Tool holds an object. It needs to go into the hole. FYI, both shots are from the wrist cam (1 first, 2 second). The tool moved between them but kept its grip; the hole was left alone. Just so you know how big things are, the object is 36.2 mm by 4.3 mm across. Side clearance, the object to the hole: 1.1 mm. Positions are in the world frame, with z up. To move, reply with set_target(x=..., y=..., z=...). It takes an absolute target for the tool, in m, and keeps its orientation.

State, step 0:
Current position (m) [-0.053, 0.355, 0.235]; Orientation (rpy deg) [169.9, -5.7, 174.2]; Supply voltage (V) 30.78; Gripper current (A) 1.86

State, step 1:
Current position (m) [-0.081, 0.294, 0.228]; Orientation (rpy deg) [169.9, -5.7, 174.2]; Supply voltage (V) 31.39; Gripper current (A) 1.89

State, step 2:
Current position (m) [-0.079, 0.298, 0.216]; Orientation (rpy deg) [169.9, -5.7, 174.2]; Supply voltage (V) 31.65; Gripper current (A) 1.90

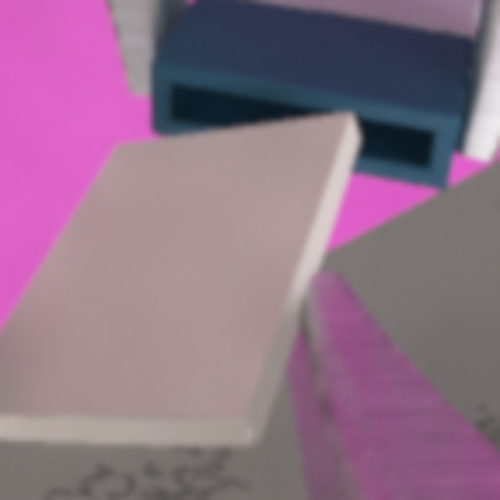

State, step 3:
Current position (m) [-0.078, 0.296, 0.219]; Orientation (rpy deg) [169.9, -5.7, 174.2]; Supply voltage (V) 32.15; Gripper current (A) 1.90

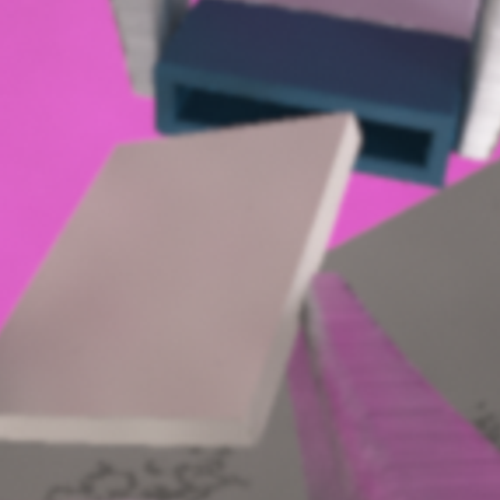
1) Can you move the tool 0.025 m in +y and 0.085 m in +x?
set_target(x=0.007, y=0.321, z=0.219)
